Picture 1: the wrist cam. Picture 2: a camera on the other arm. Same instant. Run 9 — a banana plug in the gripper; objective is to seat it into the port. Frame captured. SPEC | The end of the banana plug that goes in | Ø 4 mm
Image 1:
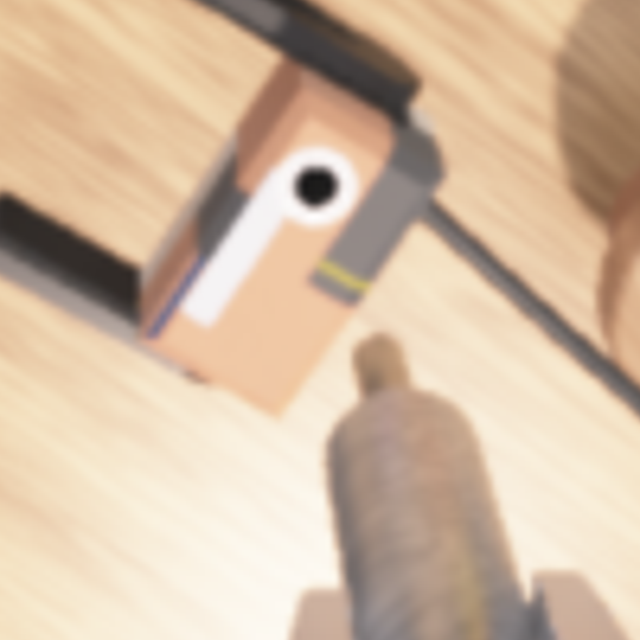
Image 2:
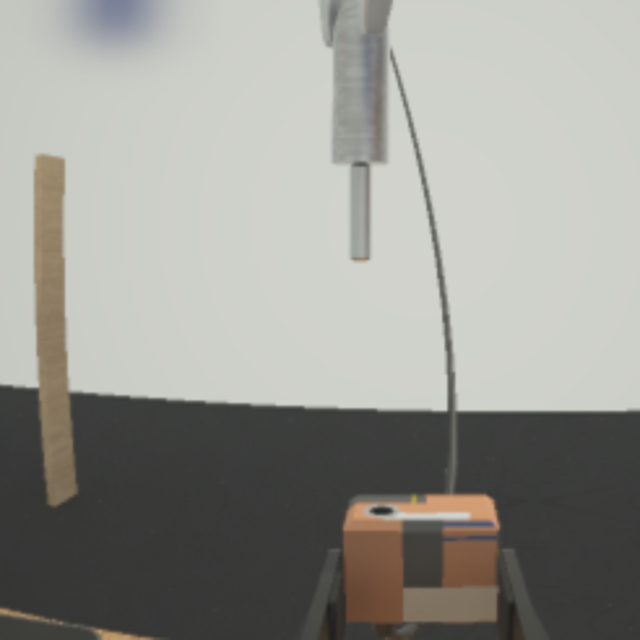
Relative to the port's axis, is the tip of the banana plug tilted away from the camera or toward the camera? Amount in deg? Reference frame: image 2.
Toward, 2 deg
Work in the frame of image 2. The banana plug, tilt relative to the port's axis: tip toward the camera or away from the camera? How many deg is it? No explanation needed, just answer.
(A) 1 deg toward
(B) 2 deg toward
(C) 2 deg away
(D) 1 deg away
B
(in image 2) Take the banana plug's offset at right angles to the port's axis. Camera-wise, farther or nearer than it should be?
Farther
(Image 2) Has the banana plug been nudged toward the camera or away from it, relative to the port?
Away from it
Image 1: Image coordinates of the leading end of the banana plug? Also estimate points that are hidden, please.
(377, 355)
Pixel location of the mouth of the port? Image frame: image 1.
(316, 186)
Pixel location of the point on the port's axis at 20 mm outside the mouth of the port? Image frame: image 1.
(324, 258)
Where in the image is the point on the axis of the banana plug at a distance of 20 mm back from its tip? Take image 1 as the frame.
(404, 473)
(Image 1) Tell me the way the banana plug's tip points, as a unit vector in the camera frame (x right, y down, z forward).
[0.01, -0.27, 0.96]
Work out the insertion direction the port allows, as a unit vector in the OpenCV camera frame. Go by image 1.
[0.04, -0.25, 0.97]
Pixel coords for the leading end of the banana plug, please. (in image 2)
(360, 260)
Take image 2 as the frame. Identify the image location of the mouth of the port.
(381, 511)
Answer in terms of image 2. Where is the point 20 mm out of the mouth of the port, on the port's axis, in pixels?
(380, 413)
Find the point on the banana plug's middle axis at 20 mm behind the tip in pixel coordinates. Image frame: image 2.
(360, 152)
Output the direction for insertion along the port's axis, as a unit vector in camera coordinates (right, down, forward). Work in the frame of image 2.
[0.00, 1.00, 0.03]
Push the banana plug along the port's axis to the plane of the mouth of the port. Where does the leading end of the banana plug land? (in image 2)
(363, 509)
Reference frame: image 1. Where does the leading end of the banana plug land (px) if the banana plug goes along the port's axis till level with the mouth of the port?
(345, 159)
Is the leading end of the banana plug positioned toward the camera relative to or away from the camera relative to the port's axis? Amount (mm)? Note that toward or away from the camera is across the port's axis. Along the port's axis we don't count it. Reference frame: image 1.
Toward, 2.2 mm
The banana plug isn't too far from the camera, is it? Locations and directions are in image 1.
No, it isn't.
